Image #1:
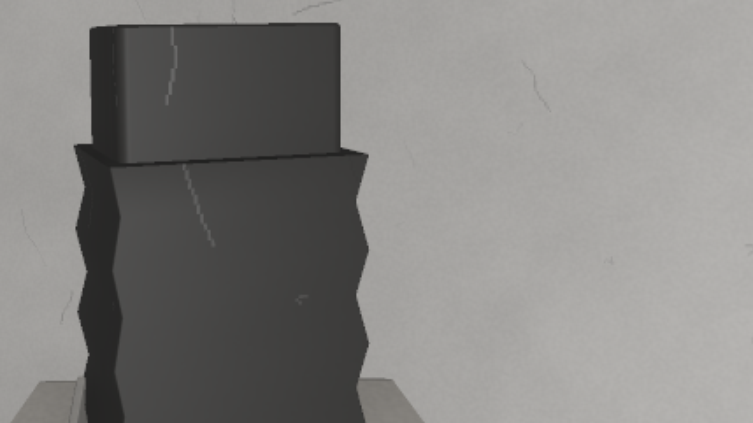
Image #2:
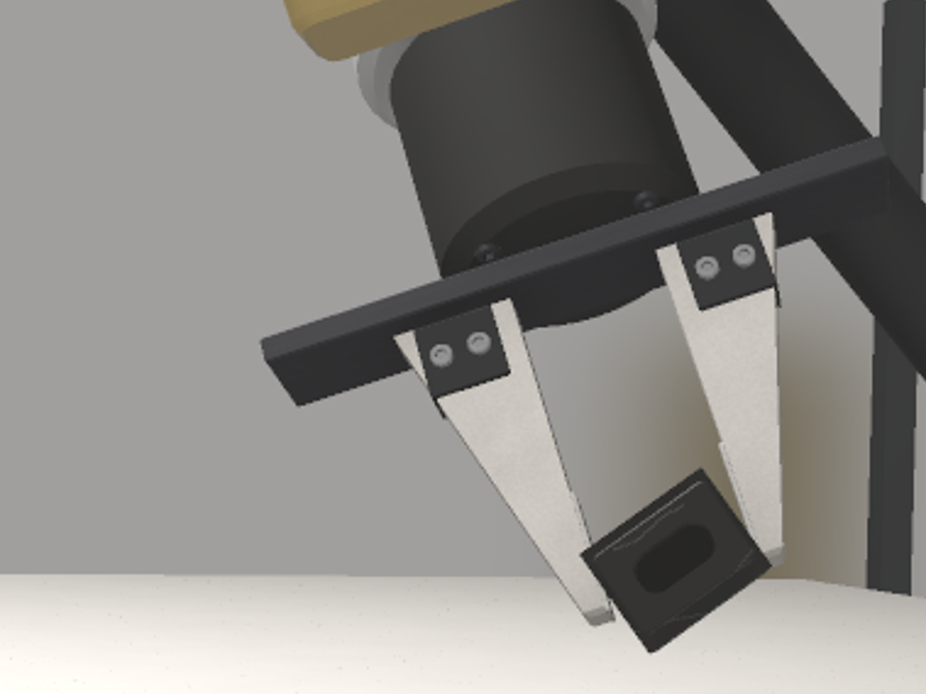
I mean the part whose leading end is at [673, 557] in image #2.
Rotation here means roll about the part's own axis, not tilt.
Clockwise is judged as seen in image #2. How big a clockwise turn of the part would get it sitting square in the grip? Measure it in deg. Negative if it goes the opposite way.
+17

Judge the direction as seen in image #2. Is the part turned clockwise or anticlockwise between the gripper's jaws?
anticlockwise

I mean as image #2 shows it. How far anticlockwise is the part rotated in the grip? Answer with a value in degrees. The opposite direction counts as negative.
+17

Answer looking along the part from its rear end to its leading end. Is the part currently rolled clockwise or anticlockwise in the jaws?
clockwise
